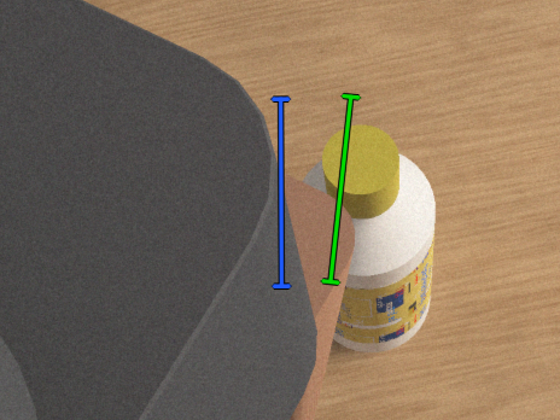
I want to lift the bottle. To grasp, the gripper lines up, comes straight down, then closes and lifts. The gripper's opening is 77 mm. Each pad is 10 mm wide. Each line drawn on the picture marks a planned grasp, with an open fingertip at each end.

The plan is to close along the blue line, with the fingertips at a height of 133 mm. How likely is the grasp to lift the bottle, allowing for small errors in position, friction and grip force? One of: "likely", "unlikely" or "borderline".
unlikely
